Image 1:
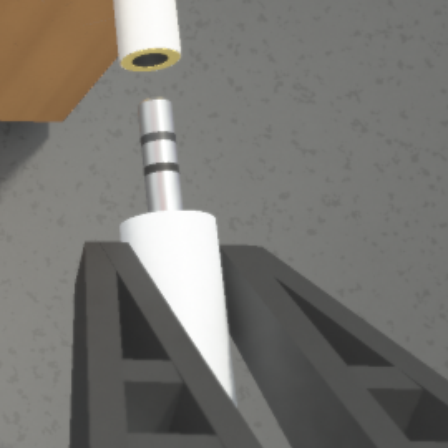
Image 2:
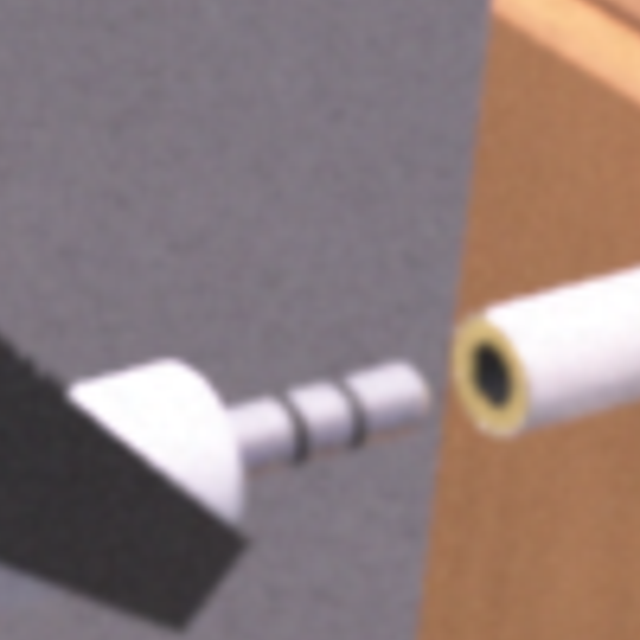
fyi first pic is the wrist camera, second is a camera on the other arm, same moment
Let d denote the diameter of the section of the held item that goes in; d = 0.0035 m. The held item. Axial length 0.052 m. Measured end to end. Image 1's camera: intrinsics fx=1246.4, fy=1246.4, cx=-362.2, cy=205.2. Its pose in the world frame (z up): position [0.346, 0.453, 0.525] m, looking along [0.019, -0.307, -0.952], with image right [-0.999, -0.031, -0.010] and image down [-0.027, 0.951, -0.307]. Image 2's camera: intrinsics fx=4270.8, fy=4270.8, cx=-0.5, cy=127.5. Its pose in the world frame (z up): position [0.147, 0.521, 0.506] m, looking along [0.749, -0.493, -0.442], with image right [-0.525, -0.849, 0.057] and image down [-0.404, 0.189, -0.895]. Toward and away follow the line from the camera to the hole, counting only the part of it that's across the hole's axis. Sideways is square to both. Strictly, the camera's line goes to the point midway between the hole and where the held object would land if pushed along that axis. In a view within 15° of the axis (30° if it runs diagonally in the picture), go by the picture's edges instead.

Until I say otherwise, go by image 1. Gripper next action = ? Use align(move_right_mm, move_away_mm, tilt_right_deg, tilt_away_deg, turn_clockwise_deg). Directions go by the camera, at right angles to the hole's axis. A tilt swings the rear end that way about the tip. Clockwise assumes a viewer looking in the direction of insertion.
align(0.0, 0.0, 0, 0, 0)
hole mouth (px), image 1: (150, 59)
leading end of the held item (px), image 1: (154, 101)
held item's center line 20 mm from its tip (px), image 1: (172, 278)
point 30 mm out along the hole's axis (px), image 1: (177, 326)
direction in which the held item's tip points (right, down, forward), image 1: [0.03, -0.95, 0.31]
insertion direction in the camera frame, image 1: [0.03, -0.95, 0.31]
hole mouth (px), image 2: (491, 375)
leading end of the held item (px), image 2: (414, 396)
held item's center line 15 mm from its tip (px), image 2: (169, 463)
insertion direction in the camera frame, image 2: [0.85, -0.19, 0.49]
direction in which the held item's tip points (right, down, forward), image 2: [0.85, -0.19, 0.49]
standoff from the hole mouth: 4.9 mm
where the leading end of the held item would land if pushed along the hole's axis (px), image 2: (491, 375)
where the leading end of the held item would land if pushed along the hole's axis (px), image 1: (149, 59)
